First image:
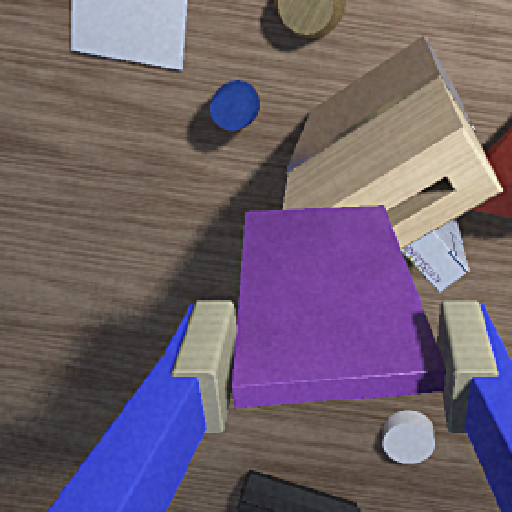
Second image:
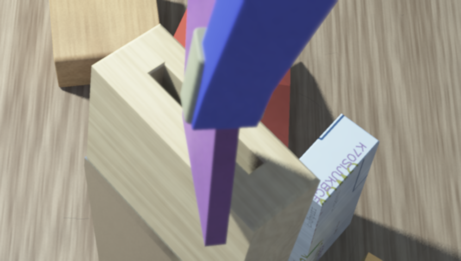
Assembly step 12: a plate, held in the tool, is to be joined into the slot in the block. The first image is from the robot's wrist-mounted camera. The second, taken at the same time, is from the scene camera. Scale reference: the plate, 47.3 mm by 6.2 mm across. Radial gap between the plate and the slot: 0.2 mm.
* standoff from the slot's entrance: 8 mm
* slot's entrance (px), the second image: (206, 116)
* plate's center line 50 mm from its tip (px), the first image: (327, 292)
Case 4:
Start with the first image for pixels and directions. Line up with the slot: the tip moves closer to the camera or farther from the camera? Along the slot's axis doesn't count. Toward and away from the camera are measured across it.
farther
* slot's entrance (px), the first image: (392, 218)
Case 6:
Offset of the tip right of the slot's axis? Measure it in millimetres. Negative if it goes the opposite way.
-27
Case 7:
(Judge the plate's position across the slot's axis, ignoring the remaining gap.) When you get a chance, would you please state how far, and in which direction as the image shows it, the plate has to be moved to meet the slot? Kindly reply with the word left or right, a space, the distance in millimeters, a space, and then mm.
right 27 mm
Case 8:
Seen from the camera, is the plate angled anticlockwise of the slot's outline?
No
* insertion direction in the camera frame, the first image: [-0.02, -0.49, 0.87]
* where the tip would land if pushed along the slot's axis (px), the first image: (316, 204)
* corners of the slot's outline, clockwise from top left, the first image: (332, 244), (445, 177), (454, 191), (342, 256)
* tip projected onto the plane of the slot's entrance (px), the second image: (199, 192)
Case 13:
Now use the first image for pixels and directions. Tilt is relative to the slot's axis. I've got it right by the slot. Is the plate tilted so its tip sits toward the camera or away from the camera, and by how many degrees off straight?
Tip away from the camera, 3°
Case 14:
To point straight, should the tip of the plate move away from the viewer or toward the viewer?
toward
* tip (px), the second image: (203, 178)
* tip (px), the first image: (315, 216)
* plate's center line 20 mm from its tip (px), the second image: (206, 137)
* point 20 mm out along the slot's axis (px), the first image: (397, 247)
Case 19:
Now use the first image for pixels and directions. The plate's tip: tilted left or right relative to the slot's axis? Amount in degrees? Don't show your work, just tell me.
left, 5°
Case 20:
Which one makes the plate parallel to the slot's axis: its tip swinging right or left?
right
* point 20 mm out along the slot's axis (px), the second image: (213, 80)
